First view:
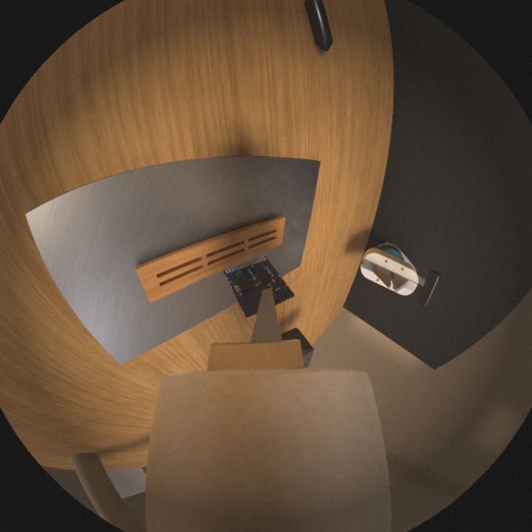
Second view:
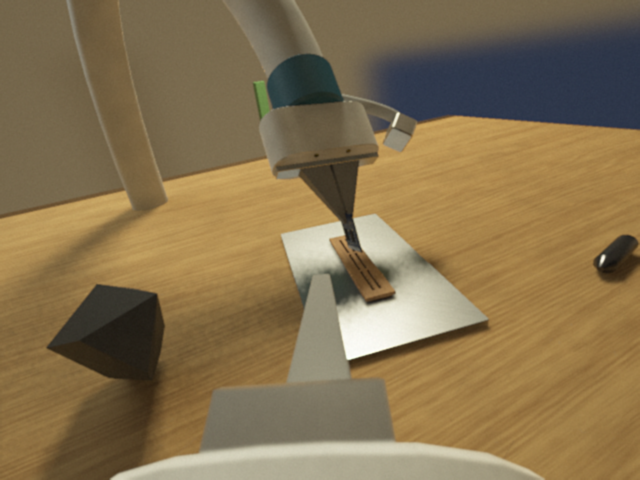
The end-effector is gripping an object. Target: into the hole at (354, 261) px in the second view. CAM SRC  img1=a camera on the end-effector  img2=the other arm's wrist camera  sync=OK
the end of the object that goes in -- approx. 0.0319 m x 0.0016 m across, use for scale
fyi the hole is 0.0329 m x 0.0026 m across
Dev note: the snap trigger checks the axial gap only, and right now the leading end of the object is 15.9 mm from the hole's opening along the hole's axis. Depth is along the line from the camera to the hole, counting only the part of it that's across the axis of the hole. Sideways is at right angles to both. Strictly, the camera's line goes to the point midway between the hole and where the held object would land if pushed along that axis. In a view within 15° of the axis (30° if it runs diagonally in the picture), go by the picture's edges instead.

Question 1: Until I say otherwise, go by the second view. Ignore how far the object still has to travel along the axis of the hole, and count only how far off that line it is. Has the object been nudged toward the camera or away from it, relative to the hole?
Toward it

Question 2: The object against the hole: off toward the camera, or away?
toward the camera

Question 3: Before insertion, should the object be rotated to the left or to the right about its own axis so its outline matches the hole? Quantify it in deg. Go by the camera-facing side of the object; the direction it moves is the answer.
9° left

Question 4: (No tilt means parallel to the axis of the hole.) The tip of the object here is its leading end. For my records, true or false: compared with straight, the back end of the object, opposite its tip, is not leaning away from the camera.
False

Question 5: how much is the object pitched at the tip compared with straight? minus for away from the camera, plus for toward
+13°

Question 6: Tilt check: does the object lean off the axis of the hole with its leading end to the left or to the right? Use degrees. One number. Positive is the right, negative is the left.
10

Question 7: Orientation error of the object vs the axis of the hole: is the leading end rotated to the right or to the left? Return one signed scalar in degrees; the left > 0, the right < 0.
-10
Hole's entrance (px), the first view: (227, 256)
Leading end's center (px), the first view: (244, 263)
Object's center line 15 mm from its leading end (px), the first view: (253, 278)
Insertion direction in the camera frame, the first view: [-0.68, -0.47, 0.55]
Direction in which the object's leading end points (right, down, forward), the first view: [-0.46, -0.64, 0.62]
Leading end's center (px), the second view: (355, 250)
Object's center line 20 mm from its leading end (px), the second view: (349, 231)
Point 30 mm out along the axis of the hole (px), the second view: (352, 235)
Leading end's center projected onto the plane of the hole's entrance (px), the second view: (356, 263)
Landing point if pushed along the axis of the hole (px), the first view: (231, 253)
